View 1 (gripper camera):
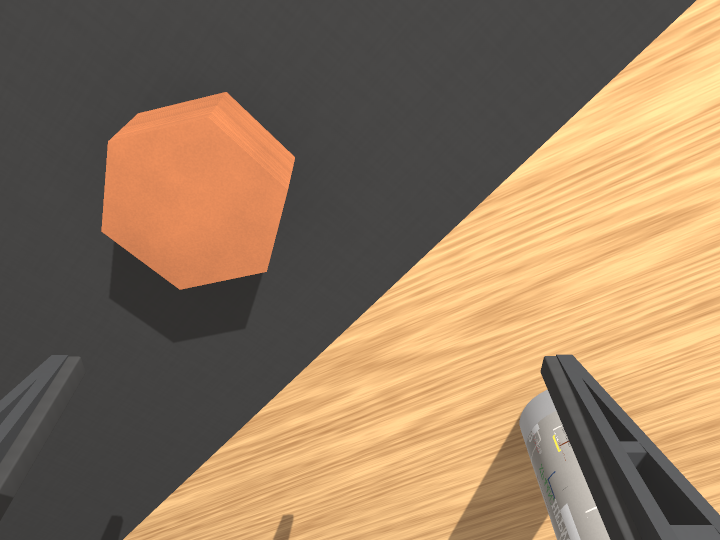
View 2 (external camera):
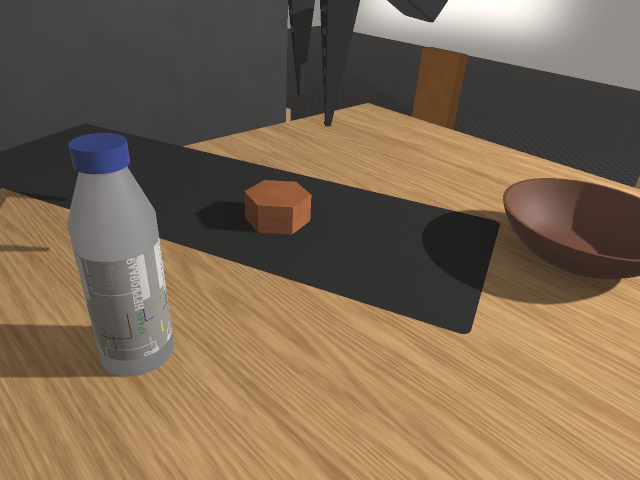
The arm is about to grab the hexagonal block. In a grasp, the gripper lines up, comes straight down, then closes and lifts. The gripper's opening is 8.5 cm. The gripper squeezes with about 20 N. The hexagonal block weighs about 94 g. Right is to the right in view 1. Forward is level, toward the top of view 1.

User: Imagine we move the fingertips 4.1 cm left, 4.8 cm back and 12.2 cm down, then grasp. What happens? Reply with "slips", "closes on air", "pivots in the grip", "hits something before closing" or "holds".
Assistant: slips
